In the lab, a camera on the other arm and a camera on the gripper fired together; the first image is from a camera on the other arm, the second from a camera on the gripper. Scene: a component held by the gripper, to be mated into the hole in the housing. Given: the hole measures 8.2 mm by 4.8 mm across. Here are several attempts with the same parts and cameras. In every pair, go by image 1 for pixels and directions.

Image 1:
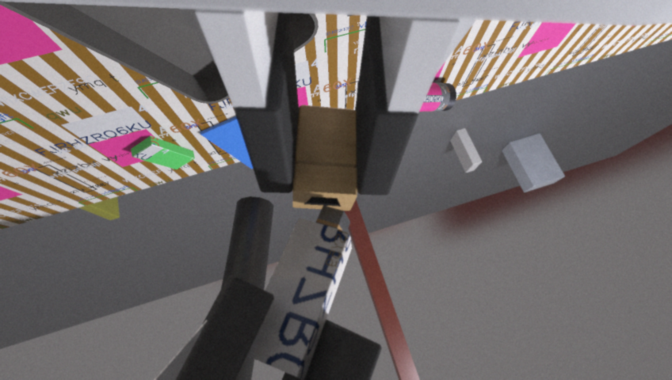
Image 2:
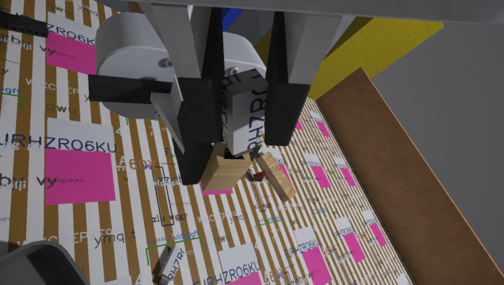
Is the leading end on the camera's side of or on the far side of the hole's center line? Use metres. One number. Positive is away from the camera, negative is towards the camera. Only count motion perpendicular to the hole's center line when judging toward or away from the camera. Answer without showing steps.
0.000
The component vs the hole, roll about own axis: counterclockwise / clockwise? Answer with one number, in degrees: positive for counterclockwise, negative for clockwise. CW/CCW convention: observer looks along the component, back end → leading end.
13
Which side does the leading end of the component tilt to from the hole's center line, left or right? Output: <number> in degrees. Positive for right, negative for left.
19
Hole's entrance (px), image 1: (323, 201)

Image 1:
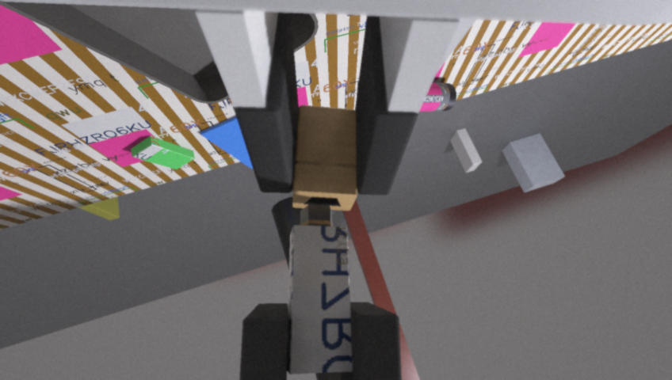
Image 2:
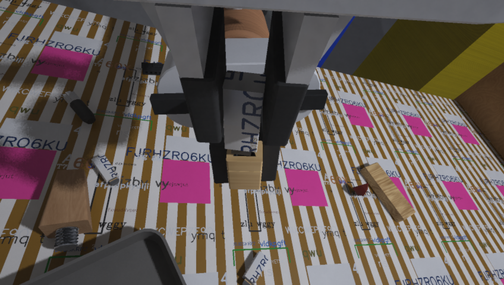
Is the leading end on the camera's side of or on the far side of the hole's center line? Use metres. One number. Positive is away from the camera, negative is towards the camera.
0.001
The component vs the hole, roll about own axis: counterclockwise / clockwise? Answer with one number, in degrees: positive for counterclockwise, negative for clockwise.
-5
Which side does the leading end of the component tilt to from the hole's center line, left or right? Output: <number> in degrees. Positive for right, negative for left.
-2
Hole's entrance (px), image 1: (323, 201)
